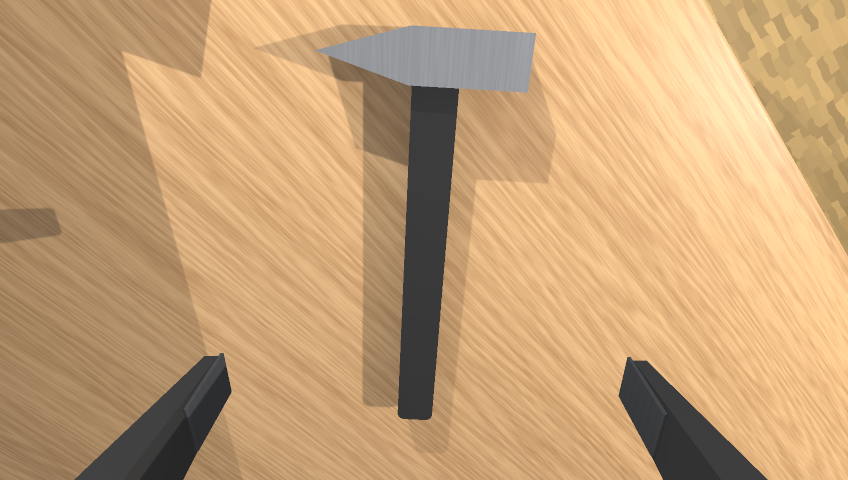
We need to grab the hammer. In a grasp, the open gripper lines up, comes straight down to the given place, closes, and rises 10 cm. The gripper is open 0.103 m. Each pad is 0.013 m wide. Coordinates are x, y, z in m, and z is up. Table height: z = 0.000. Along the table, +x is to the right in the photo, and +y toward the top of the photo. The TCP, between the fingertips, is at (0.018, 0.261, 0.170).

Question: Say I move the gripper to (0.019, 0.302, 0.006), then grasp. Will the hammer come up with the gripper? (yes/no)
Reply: yes
